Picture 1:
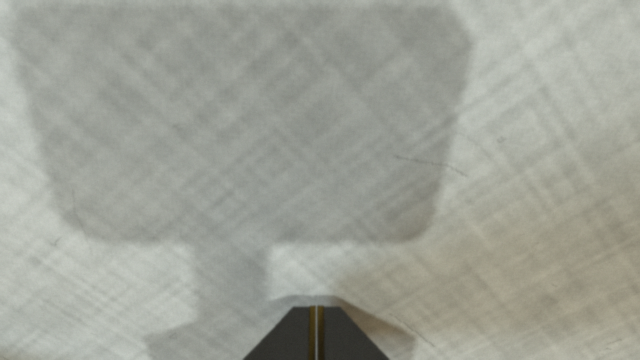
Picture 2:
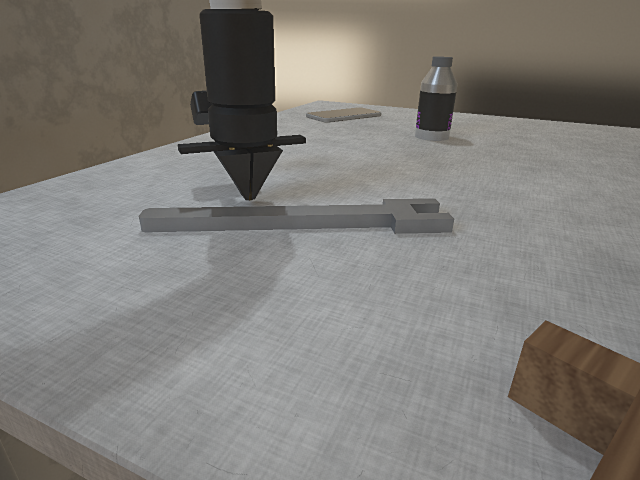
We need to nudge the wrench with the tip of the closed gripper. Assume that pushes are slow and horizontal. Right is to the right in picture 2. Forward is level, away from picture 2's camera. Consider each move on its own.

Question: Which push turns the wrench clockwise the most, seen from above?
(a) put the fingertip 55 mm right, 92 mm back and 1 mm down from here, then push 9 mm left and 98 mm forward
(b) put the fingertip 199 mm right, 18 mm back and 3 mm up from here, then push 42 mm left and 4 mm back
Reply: (a)

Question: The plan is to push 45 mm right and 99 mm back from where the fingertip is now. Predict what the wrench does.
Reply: It slides, and turns counterclockwise by about 35° (seen from above).

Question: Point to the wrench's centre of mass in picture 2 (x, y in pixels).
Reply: (311, 217)

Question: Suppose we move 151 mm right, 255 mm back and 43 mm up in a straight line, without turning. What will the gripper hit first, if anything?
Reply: The wrench

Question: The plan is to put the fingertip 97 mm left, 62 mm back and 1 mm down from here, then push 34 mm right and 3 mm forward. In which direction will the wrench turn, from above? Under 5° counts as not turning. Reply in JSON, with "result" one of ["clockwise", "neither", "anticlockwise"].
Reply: {"result": "neither"}

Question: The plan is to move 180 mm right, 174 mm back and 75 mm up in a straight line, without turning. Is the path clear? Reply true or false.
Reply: true

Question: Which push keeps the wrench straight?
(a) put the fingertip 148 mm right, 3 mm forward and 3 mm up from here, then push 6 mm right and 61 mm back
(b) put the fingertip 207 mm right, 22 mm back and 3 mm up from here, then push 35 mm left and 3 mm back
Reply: (b)

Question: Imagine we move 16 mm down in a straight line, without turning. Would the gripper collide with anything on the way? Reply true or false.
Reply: true

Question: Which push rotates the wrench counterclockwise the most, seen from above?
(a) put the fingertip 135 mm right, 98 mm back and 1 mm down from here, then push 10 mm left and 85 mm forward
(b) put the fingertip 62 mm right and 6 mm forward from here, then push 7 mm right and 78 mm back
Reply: (a)

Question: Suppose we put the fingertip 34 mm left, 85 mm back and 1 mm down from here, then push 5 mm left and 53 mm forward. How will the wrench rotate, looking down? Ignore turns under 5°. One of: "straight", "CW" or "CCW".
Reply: CW

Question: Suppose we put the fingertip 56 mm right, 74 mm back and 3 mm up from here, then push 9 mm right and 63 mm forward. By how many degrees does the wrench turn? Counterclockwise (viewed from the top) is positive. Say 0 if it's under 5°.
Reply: -19

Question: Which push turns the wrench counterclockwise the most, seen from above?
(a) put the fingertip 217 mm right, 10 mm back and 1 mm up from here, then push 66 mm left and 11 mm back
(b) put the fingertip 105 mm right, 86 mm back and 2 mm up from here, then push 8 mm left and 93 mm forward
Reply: (b)
